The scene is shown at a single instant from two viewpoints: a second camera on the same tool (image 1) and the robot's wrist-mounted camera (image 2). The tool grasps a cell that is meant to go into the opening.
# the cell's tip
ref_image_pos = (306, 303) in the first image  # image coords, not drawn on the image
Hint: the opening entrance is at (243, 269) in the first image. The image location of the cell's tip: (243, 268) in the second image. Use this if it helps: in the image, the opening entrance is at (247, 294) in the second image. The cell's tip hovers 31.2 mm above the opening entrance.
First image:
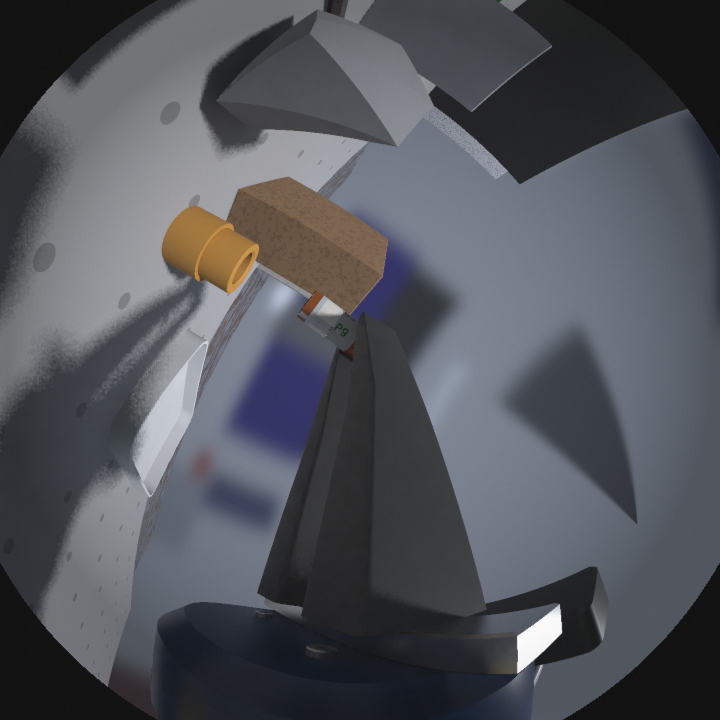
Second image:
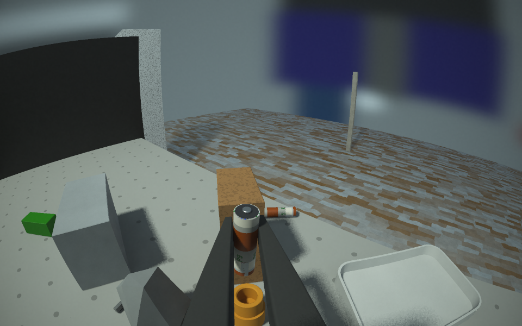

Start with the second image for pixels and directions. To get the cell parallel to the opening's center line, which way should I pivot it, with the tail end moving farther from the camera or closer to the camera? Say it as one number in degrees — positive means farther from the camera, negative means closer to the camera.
5
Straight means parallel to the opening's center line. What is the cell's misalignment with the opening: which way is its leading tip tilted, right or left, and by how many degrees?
Left, 3 degrees
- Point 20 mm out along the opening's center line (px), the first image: (282, 292)
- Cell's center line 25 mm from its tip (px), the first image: (352, 337)
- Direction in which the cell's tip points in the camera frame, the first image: [-0.77, -0.57, -0.27]
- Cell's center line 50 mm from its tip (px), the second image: (246, 210)
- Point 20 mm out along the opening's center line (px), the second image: (246, 278)
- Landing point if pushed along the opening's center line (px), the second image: (245, 294)
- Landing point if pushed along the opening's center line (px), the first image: (244, 266)
